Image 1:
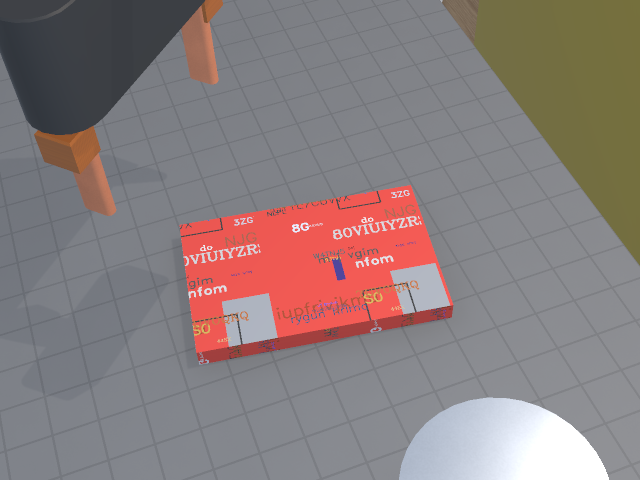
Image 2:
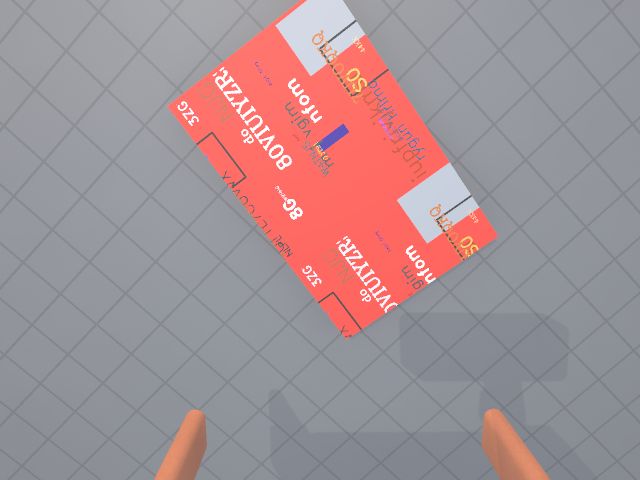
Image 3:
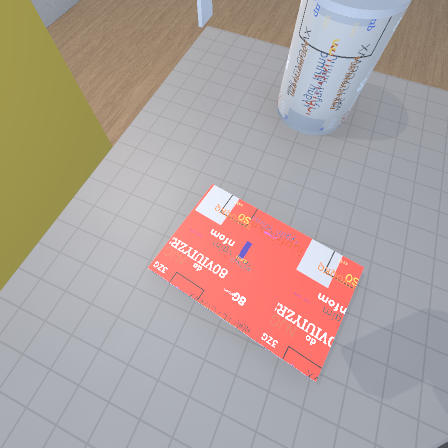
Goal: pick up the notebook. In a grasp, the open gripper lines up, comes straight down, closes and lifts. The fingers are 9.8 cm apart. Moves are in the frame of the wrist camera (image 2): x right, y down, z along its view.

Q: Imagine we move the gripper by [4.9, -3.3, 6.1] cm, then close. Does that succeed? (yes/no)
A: no
